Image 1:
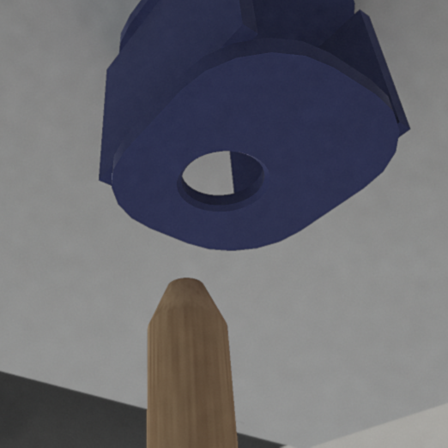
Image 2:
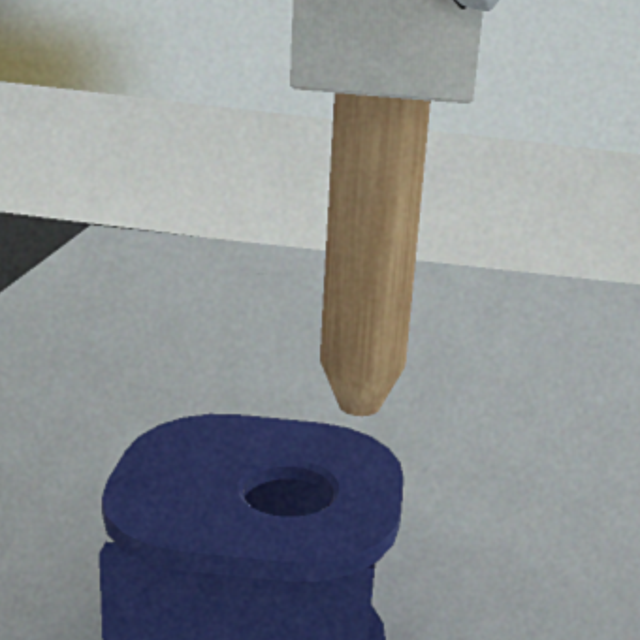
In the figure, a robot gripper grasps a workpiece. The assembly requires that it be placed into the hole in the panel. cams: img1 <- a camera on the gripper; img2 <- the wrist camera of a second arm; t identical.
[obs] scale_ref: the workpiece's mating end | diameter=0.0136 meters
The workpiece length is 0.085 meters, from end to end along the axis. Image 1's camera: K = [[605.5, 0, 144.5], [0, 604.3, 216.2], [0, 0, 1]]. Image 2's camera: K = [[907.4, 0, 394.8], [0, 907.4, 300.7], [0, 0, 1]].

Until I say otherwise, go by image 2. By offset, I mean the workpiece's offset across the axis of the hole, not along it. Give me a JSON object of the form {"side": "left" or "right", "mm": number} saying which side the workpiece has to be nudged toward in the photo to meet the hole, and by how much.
{"side": "left", "mm": 11}
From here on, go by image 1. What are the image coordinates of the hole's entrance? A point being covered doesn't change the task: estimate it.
(223, 183)
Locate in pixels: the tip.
(185, 287)
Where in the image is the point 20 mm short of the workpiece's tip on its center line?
(190, 396)
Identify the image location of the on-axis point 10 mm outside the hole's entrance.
(227, 226)
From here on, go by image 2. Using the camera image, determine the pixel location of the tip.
(359, 406)
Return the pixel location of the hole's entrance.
(288, 486)
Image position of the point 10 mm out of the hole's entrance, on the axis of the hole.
(291, 435)
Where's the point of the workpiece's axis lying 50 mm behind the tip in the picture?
(382, 93)
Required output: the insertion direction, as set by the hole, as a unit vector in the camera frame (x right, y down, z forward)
[-0.09, 0.92, 0.37]
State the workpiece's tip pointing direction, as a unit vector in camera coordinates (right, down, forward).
[-0.08, 0.92, 0.37]
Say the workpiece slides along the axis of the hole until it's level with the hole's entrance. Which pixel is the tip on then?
(351, 497)
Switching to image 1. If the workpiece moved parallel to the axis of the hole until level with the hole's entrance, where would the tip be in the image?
(182, 210)
